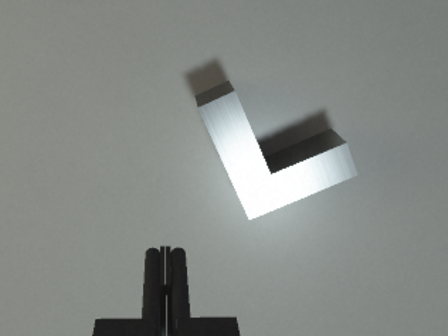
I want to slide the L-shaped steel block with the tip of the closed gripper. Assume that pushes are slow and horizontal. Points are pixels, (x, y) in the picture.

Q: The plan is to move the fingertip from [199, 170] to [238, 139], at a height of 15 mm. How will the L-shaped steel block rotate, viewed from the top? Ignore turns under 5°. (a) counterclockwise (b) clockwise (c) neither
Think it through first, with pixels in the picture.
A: In the picture, it goes mostly right.
The center of mass is at [265, 156].
The push's line passes above the center of mass.
Pushing right, above the center of mass, turns it clockwise.
Answer: b
